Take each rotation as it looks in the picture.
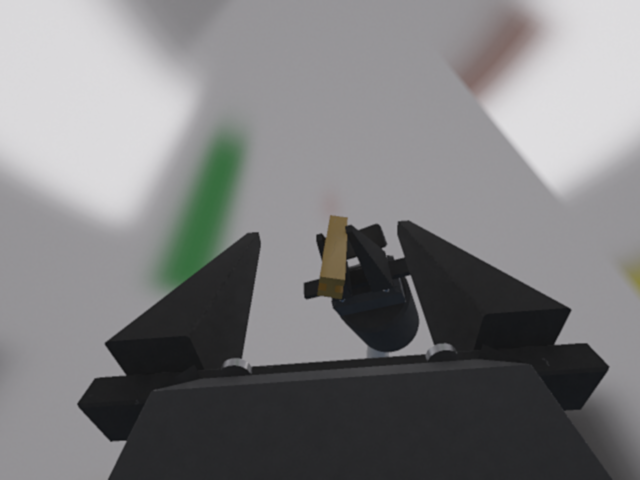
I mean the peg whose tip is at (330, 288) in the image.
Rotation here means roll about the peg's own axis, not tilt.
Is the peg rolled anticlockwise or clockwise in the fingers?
clockwise
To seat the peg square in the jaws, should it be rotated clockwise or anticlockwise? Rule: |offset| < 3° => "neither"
anticlockwise
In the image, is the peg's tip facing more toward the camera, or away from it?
toward
